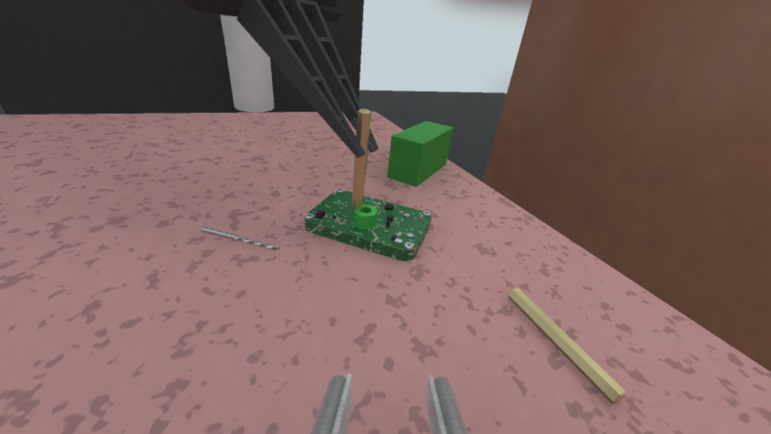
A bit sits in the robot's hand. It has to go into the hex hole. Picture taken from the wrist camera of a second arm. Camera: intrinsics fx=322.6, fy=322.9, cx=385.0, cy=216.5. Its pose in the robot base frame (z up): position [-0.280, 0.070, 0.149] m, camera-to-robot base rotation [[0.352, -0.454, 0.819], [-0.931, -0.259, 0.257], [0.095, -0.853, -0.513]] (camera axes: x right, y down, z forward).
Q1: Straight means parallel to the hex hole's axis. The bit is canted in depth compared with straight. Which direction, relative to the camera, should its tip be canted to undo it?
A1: Toward the camera
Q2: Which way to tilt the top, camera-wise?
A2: Away from the camera.
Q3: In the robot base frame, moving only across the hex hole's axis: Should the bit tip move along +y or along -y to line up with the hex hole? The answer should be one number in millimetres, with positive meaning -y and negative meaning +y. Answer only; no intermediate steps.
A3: 7.3
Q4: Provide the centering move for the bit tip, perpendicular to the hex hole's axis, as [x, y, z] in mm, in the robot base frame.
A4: [0.4, -7.3, 0.0]
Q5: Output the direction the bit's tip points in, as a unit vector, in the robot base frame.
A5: [0.05, 0.04, -1.00]
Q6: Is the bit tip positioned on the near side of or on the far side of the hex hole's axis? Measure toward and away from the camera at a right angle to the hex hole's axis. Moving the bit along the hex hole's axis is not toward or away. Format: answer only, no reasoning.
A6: far side
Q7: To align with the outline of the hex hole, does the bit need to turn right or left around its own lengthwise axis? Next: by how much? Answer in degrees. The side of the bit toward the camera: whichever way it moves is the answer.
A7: Can't tell exactly from this view: somewhere between 8° right and 47° right. A closer look or another angle would help.
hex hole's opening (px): (365, 209)
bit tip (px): (357, 207)
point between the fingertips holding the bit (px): (368, 152)
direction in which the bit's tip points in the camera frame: [-0.11, 0.82, 0.56]
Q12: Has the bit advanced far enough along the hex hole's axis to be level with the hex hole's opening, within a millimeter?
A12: yes
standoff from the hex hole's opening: 0.4 mm
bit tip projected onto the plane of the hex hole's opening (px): (357, 207)
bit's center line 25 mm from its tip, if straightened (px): (358, 178)
